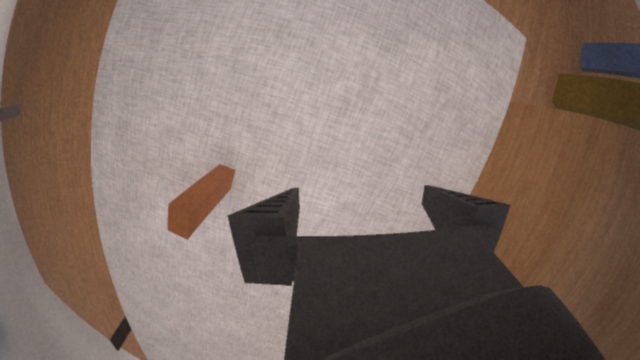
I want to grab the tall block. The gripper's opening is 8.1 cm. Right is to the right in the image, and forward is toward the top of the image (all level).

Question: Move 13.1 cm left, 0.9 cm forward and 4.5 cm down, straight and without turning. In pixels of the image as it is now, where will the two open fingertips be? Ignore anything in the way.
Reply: (166, 165) and (243, 162)

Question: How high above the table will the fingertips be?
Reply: 4.6 cm

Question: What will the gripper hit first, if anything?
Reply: The tall block

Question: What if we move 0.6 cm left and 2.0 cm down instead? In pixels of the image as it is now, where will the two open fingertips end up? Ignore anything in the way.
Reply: (294, 185) and (405, 183)

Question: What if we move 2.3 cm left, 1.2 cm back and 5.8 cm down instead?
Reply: (279, 182) and (371, 181)

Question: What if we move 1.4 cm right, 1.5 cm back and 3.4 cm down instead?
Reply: (321, 196) and (418, 194)

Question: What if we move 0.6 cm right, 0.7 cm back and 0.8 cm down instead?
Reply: (309, 202) and (424, 199)

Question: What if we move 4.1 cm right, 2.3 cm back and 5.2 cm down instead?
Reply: (351, 197) and (435, 194)

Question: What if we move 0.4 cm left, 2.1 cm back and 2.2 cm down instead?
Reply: (297, 211) and (402, 208)

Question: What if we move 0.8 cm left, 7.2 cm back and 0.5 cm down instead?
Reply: (293, 276) and (393, 272)

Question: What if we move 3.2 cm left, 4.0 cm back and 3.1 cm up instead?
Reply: (246, 276) and (379, 276)
